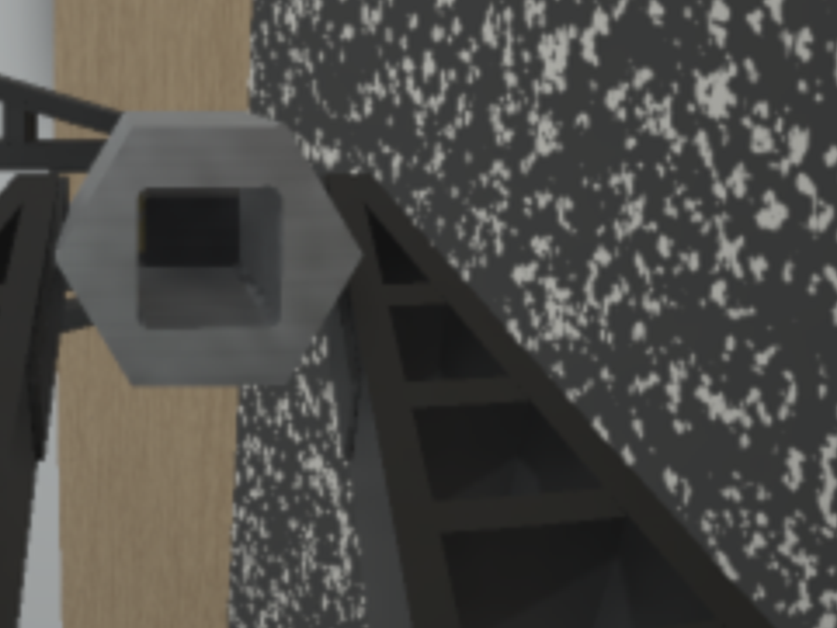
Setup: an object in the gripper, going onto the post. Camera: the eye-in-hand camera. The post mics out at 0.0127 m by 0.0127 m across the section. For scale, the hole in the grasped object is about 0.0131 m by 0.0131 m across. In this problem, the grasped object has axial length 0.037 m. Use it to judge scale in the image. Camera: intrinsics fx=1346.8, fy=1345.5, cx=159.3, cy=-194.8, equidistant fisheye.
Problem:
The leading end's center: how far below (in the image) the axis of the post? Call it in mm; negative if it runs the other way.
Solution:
-4.6

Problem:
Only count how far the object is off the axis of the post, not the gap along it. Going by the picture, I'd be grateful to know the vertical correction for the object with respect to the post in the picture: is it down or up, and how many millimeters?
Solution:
Down, 4.6 mm

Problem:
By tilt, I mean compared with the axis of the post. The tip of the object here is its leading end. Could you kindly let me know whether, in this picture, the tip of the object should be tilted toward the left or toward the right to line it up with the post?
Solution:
The tip should be tilted toward the right.

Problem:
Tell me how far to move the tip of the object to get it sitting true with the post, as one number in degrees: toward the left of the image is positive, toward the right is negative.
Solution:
-2°
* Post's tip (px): (196, 247)
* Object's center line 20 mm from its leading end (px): (196, 234)
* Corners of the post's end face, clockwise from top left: (143, 195), (250, 195), (250, 298), (143, 299)
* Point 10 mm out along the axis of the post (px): (200, 260)
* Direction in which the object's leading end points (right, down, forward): [-0.04, 0.19, 0.98]
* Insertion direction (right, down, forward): [-0.01, 0.19, 0.98]
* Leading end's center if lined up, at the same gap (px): (197, 250)
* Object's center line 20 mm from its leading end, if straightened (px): (189, 234)
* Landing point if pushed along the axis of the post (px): (183, 210)
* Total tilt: 2 degrees
